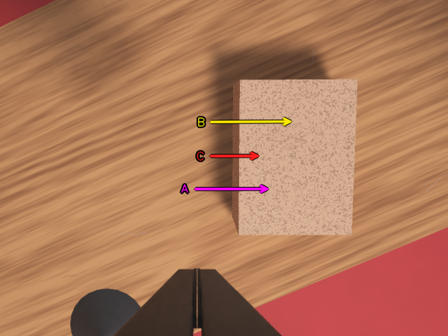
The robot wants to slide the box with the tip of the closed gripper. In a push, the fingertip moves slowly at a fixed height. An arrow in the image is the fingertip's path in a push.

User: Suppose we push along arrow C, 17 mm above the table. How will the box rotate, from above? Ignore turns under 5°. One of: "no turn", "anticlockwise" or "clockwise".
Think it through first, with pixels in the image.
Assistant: The push goes from (211, 156) to (257, 155).
In the image, it goes mostly right.
The center of mass is at (288, 154).
The push's line passes through the center of mass.
Pushing right, through the center of mass, slides it with almost no turn.
Answer: no turn
